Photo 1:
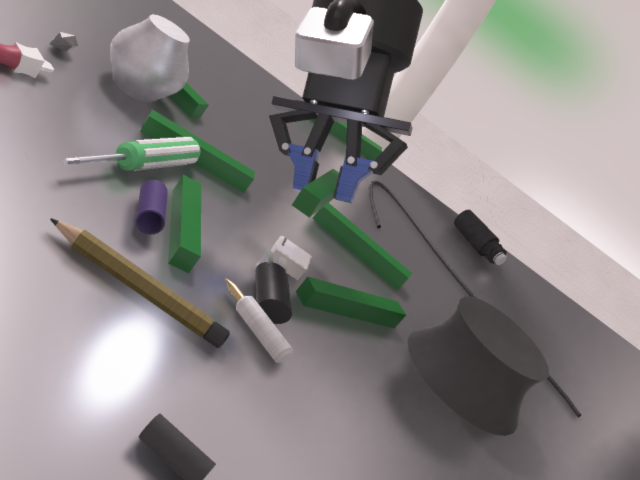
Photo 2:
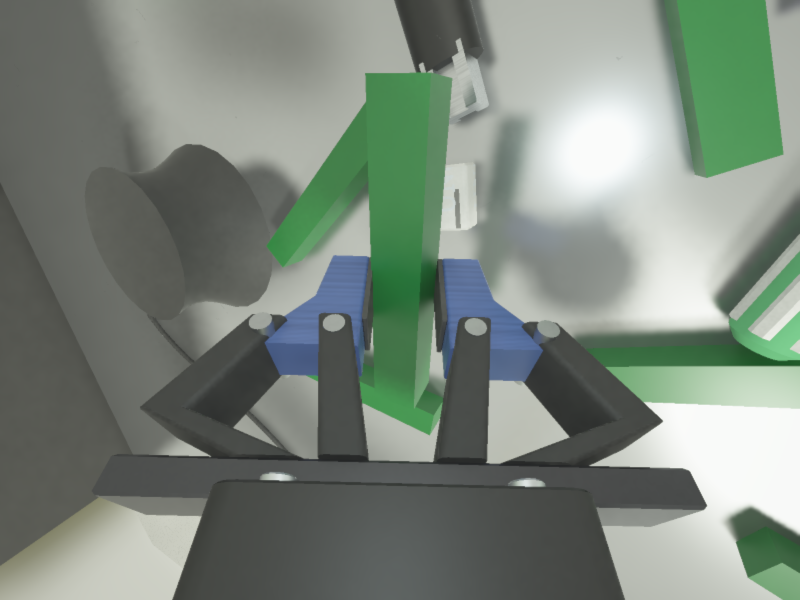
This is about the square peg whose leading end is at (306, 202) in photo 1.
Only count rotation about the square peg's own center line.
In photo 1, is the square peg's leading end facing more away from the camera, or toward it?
Toward
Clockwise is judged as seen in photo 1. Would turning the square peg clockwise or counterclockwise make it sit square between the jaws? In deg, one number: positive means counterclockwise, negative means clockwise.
+23.2
